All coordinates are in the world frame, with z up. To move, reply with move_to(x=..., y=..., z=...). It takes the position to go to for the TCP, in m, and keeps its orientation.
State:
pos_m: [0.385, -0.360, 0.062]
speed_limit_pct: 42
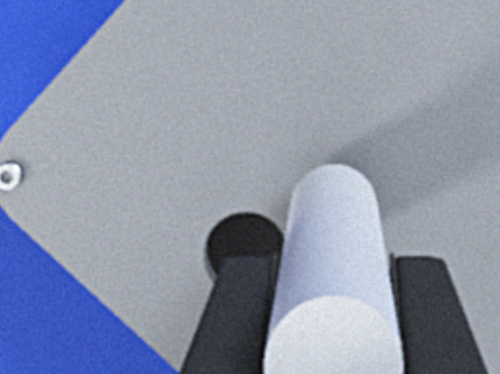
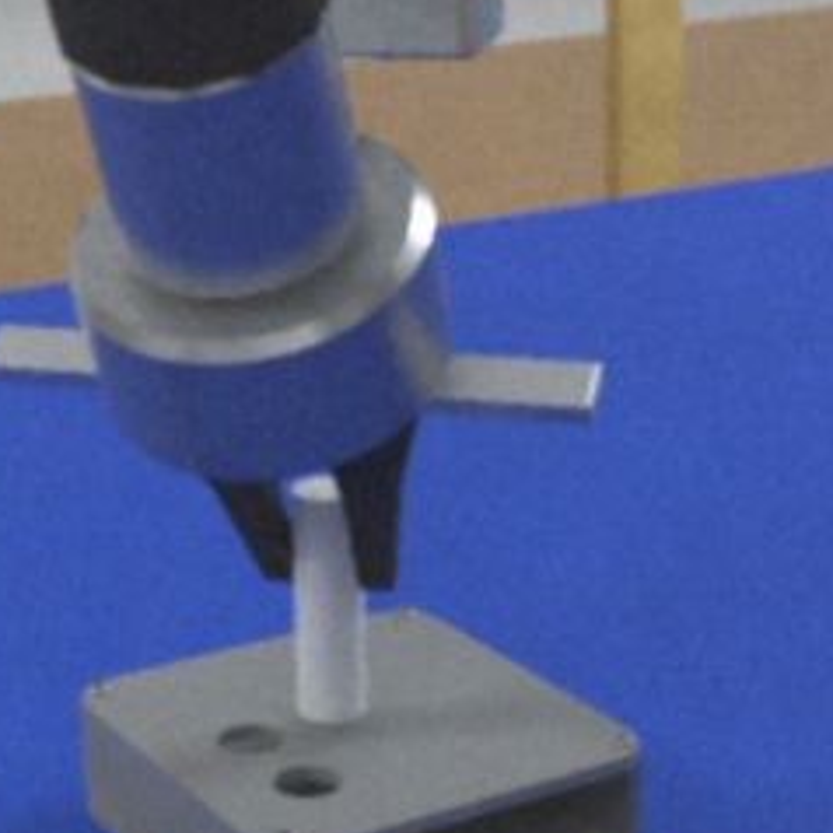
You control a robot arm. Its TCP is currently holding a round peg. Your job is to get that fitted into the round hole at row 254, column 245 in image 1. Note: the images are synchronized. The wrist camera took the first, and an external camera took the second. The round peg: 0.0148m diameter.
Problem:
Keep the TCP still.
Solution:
move_to(x=0.385, y=-0.360, z=0.062)
